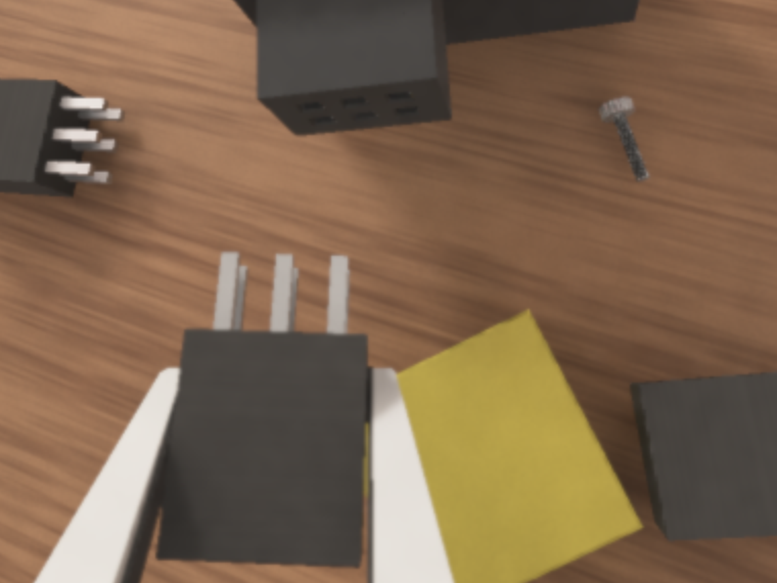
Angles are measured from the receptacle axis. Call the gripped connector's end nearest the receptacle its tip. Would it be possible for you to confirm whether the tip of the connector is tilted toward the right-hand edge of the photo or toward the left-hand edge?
It is tilted toward the right-hand edge.
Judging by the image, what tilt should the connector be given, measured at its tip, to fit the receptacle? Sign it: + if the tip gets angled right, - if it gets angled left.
-4°
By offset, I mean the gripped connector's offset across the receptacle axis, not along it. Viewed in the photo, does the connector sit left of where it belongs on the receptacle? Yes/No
Yes
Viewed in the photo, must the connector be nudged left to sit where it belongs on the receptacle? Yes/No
No
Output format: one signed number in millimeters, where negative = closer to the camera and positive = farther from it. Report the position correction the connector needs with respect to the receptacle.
13
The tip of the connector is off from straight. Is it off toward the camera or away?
away
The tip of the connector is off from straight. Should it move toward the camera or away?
toward
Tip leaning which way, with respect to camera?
Away from the camera.
